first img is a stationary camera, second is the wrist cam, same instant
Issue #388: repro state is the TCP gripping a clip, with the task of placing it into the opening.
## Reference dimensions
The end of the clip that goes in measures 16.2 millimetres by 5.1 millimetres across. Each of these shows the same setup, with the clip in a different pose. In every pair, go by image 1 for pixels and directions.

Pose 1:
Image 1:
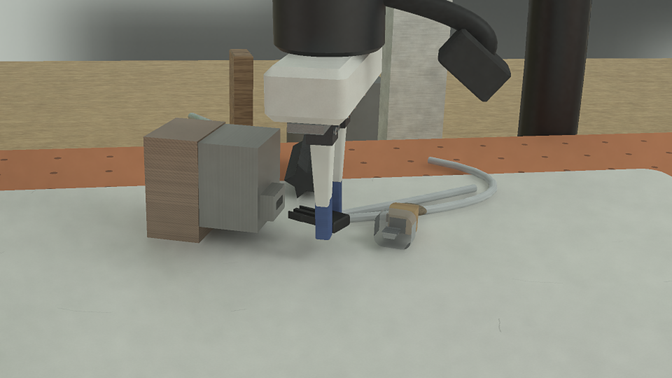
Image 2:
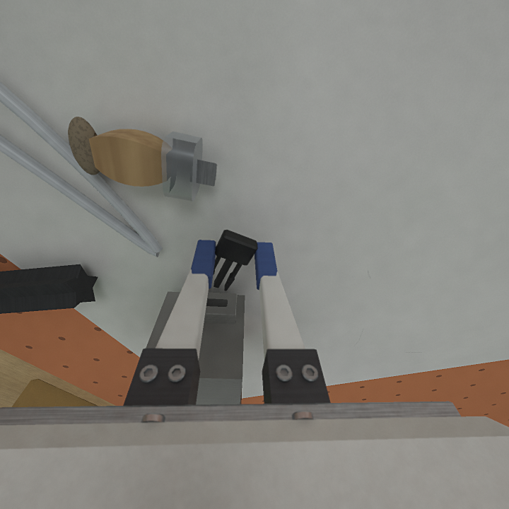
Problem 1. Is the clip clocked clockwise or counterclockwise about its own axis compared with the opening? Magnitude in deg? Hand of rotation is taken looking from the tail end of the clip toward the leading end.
2° counterclockwise
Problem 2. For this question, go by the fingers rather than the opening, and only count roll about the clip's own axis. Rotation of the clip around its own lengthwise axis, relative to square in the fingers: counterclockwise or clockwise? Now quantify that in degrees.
0°
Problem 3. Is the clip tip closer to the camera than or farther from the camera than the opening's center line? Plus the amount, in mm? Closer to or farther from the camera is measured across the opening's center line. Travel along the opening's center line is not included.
0.9 mm farther
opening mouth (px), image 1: [279, 202]
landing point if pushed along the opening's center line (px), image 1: [279, 210]
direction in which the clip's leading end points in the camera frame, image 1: [-0.84, -0.20, 0.51]

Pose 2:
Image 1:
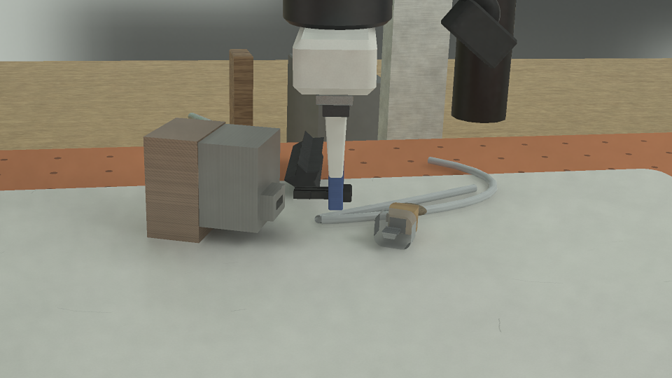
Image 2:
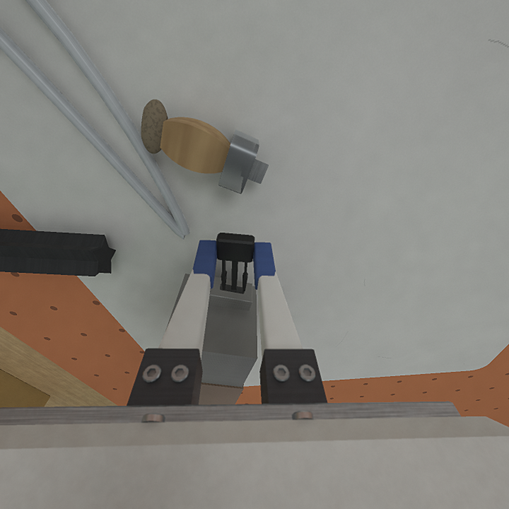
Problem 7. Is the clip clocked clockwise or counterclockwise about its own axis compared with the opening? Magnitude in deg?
2° clockwise
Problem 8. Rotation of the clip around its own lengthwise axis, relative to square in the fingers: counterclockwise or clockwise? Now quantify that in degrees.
5° clockwise
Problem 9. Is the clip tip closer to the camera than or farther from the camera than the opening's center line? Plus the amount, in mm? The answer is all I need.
2.5 mm closer
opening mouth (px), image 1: [279, 202]
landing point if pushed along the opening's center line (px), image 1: [279, 191]
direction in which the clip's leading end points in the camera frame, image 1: [-1.00, -0.01, 0.02]
